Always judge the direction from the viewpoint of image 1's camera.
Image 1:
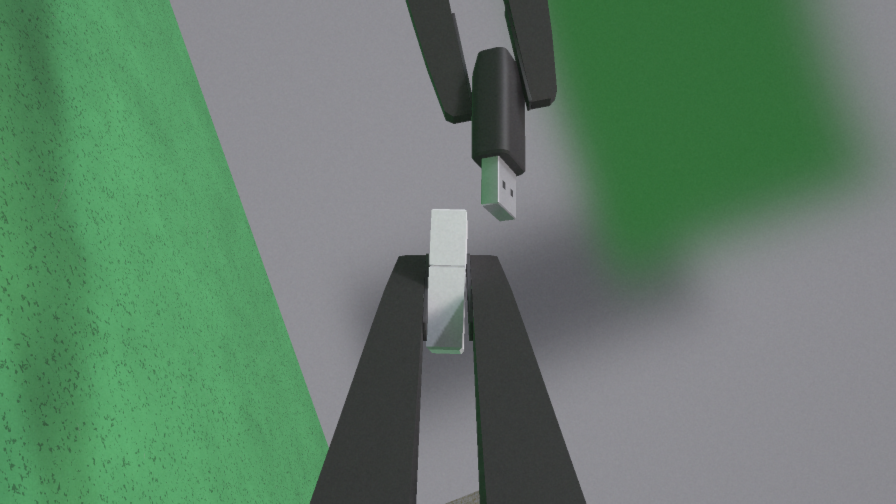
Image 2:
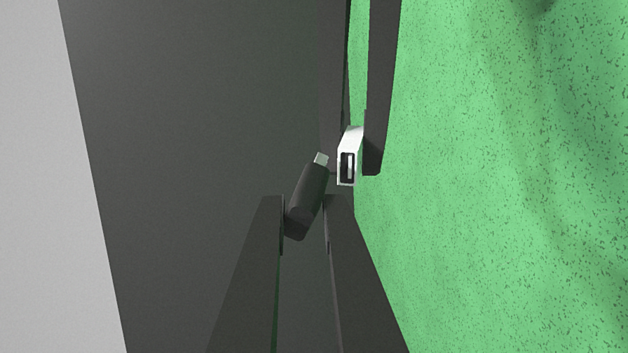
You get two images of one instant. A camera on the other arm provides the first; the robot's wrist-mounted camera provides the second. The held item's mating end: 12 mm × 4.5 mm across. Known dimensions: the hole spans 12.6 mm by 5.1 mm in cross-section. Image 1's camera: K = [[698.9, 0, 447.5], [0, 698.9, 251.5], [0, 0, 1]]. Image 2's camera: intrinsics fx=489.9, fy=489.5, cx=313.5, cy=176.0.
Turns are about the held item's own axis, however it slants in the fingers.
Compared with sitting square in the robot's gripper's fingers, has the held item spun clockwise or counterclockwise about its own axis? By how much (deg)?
Counterclockwise, 22°

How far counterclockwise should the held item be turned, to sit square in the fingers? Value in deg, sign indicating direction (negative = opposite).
-22
